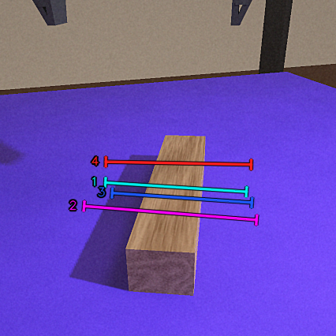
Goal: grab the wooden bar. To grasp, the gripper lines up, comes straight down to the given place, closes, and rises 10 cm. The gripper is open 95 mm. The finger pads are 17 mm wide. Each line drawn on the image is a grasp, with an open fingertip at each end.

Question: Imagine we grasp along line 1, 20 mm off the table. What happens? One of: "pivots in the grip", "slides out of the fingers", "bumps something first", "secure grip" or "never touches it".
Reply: secure grip
